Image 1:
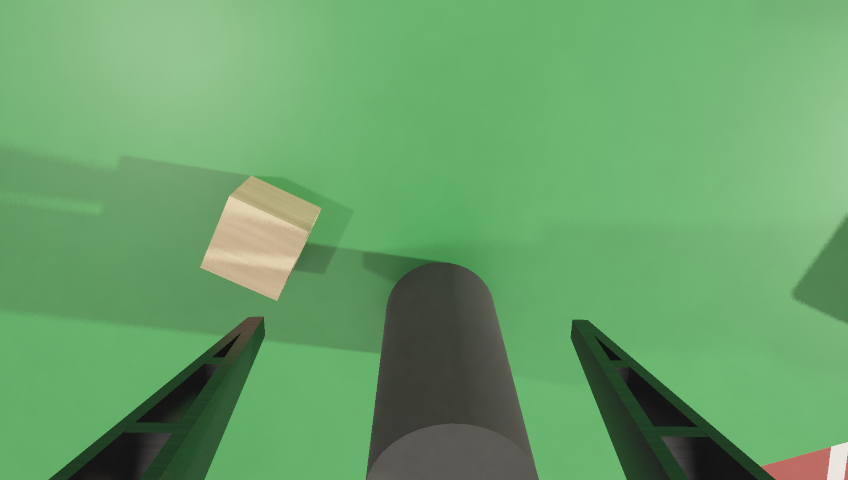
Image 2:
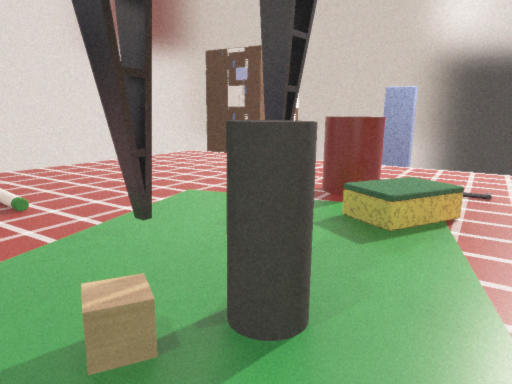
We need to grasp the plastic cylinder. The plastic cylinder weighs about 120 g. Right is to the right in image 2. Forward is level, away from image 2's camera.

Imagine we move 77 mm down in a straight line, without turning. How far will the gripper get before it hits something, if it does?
About 34 mm
